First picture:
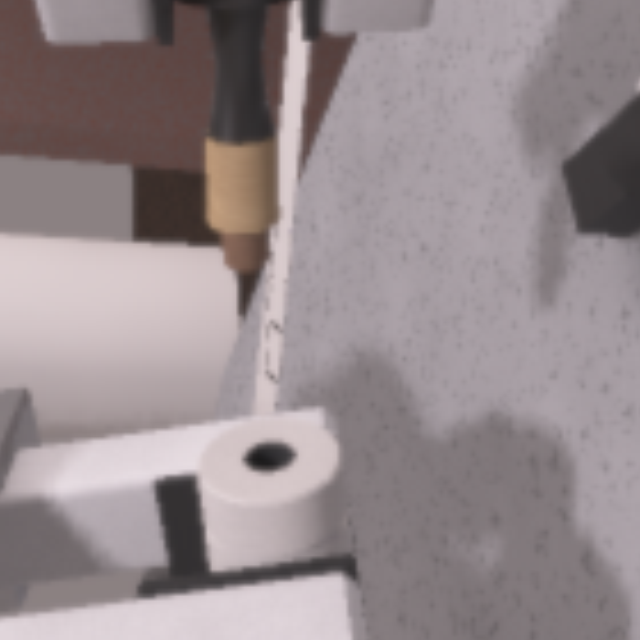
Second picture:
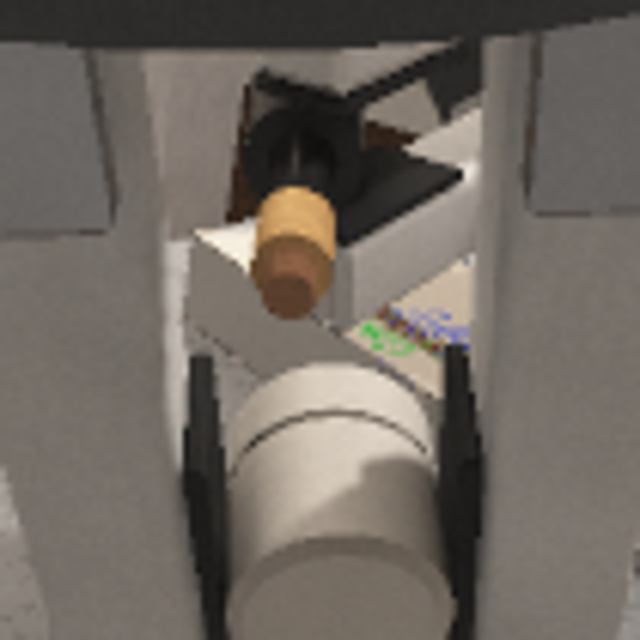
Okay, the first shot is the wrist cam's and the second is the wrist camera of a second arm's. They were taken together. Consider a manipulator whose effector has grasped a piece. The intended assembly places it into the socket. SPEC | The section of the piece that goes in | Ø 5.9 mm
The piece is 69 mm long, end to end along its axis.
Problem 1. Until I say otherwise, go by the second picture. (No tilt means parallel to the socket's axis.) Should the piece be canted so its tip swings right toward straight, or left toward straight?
Right

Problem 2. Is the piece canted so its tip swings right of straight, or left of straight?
Left

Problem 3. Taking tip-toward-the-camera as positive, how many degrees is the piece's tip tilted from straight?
5 degrees

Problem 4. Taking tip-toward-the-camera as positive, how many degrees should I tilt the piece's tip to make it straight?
-5 degrees
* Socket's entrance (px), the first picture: (269, 456)
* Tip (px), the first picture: (246, 261)
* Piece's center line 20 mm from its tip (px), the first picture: (240, 112)
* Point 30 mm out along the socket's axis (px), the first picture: (242, 233)
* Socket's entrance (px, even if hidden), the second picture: (330, 443)
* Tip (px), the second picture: (288, 297)
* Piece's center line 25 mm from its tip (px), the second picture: (299, 196)
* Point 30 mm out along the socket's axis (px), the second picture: (320, 270)
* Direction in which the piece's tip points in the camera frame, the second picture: [-0.01, 0.66, -0.75]
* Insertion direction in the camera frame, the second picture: [0.05, 0.72, -0.69]
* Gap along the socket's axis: 24.8 mm
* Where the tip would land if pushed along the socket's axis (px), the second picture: (292, 443)
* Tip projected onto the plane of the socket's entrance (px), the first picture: (267, 440)

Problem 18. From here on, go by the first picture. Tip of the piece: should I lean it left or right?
Right.
